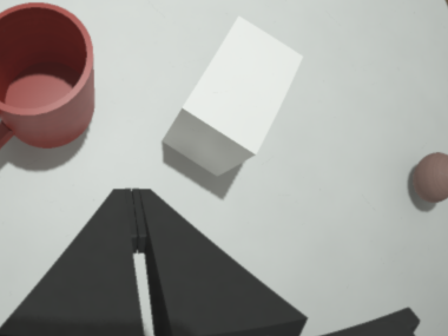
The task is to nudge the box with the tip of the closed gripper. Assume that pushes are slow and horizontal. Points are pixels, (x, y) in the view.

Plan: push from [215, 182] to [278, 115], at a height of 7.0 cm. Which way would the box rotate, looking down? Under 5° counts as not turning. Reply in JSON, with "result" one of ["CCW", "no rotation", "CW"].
{"result": "CCW"}
